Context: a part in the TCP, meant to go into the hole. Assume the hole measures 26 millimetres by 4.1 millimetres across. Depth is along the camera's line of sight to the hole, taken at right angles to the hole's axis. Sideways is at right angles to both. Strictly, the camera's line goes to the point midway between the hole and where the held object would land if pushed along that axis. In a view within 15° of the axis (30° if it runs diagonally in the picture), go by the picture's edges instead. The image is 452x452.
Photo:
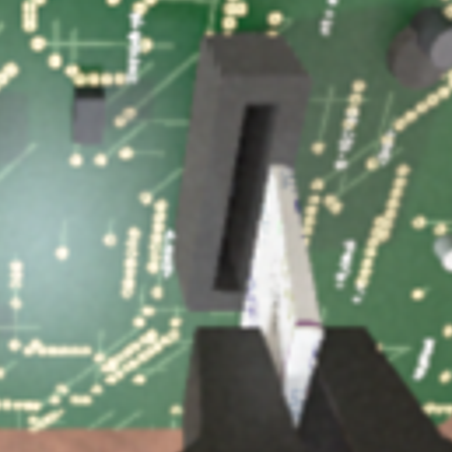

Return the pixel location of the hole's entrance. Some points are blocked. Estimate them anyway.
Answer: x=243, y=204
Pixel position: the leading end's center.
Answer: x=263, y=258
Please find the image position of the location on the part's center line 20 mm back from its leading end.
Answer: x=274, y=358
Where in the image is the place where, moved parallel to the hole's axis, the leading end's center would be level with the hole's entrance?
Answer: x=251, y=228
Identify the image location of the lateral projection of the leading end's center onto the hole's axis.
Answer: x=255, y=233
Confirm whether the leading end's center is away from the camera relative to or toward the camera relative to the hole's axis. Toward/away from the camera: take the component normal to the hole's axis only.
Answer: Away
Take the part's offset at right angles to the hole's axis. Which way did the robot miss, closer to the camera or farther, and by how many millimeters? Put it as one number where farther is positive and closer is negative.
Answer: +4 mm
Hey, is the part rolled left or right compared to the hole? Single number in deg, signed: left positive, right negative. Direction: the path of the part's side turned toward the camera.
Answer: 1
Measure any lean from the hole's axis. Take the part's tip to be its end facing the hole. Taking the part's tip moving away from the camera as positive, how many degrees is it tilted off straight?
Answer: 4°
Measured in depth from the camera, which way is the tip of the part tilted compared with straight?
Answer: Away from the camera
